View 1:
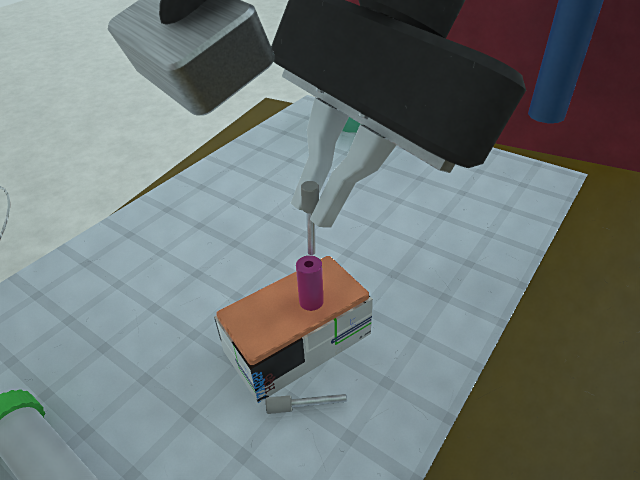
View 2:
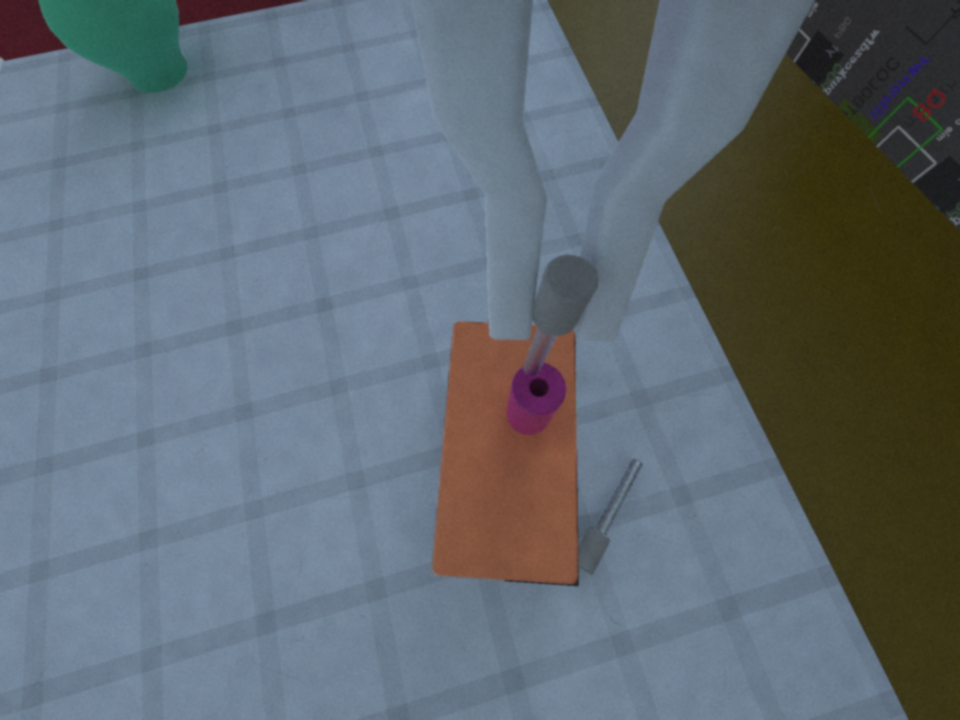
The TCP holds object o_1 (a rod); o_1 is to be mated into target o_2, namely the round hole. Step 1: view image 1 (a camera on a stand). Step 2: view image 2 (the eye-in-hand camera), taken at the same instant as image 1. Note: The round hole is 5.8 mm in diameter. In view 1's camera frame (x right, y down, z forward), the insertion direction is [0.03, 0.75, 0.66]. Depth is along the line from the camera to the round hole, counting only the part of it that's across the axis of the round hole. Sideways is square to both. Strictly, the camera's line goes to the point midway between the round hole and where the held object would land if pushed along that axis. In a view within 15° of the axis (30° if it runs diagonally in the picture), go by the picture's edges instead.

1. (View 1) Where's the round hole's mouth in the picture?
(308, 264)

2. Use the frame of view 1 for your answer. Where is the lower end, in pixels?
(311, 252)

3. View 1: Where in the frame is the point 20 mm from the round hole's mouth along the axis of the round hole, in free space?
(307, 239)

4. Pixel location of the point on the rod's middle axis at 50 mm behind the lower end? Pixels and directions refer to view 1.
(309, 187)

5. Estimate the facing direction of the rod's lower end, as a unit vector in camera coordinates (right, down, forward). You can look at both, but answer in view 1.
[0.01, 0.73, 0.68]

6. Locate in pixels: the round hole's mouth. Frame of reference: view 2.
(538, 387)

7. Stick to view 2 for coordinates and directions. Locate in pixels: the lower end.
(531, 368)

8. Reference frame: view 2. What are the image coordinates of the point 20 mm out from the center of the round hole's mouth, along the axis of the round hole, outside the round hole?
(547, 365)

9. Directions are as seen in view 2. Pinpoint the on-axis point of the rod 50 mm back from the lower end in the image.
(570, 280)

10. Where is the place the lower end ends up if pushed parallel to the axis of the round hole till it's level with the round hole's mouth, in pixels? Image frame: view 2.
(529, 373)

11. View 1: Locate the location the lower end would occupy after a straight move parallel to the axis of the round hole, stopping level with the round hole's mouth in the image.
(311, 258)

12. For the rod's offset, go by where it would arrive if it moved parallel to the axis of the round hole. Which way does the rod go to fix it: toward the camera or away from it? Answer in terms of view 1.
Toward the camera, 4.5 mm.

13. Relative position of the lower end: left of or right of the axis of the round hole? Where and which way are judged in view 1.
right

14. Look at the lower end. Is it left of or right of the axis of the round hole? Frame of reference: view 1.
right

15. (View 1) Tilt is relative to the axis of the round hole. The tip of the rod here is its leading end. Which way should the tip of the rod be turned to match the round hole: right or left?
Right

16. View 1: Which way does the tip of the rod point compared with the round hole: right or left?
Left

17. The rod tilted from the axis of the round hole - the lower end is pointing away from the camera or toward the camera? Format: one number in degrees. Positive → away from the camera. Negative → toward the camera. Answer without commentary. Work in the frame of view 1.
+2

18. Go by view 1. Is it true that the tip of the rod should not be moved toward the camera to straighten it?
No
